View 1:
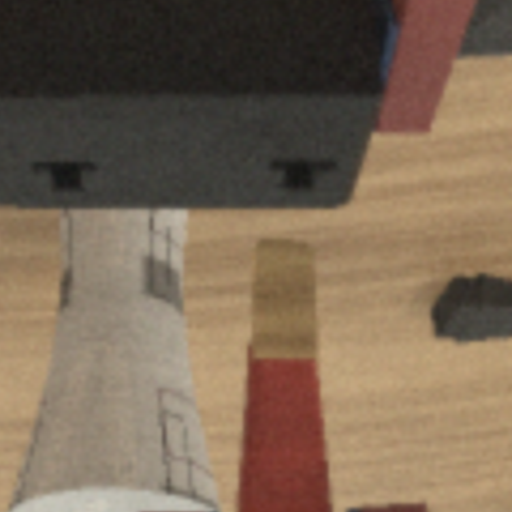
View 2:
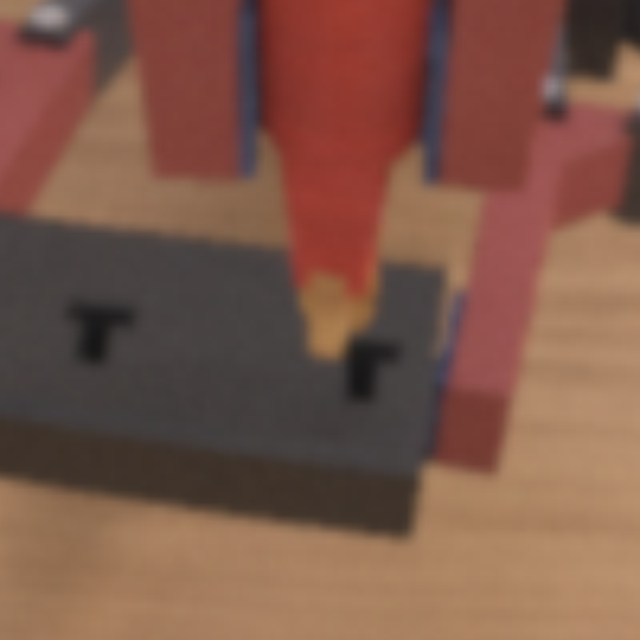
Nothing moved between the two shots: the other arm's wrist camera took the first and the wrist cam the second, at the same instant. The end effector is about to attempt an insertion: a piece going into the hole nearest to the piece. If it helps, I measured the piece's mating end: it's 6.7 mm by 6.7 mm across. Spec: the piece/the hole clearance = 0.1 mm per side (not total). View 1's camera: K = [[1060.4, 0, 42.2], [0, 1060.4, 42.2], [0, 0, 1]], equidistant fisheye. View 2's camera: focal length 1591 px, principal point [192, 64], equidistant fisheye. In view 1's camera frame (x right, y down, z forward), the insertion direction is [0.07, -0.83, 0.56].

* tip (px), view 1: [277, 248]
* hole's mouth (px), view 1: [300, 176]
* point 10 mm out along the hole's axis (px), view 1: [304, 256]
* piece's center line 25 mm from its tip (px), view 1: [282, 467]
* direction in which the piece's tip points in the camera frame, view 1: [0.07, -0.83, 0.56]
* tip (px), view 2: [332, 334]
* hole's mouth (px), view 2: [360, 368]
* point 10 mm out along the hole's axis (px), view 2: [364, 312]
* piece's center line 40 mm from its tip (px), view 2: [343, 39]
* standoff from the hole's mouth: 8.2 mm
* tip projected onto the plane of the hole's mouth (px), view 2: [330, 380]
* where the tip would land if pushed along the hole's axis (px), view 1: [275, 183]
